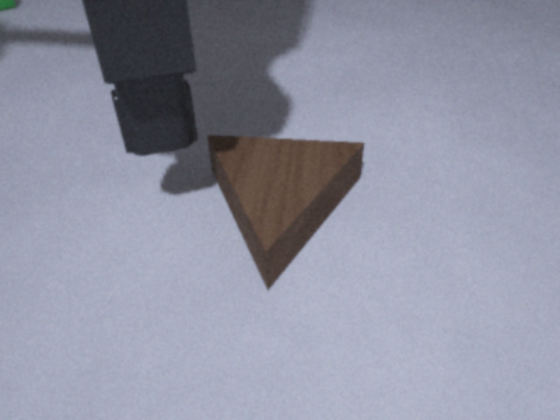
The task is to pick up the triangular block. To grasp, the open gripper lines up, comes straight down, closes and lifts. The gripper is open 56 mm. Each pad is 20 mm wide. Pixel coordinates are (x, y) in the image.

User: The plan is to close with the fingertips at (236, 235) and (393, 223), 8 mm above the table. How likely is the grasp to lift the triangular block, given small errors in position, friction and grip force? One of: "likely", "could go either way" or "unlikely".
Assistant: could go either way
